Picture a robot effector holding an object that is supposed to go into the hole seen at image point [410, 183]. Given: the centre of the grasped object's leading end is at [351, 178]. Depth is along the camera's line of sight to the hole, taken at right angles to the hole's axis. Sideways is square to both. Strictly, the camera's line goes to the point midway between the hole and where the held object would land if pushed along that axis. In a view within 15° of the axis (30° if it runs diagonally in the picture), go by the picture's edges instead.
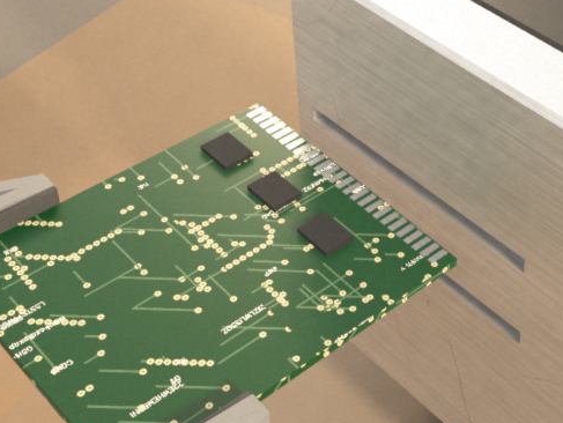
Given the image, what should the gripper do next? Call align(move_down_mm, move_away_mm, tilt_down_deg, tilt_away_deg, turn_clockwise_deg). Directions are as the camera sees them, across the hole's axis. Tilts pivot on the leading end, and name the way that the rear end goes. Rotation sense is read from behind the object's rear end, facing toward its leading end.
align(6.0, -8.0, -1, 0, -3)
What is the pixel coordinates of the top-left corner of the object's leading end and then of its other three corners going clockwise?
[261, 104], [454, 255], [454, 262], [262, 110]
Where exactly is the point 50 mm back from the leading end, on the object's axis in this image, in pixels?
[97, 327]
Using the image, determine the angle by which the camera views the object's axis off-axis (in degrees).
62°
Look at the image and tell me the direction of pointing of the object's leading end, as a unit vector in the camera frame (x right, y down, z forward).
[0.69, -0.37, 0.63]
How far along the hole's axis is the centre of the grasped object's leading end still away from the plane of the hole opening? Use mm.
5.3 mm
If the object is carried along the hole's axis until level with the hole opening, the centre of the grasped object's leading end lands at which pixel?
[375, 165]
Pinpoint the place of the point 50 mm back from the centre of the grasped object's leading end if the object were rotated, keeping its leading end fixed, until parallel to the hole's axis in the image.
[93, 321]
